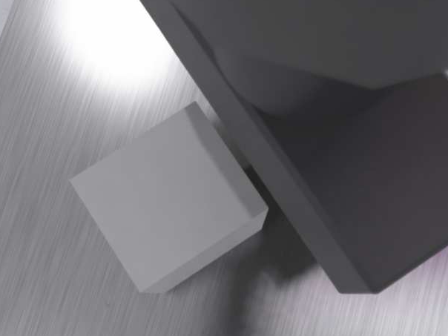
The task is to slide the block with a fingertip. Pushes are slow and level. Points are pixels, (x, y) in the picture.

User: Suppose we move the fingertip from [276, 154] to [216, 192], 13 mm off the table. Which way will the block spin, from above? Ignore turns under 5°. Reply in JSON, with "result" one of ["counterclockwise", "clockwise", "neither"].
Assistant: {"result": "neither"}
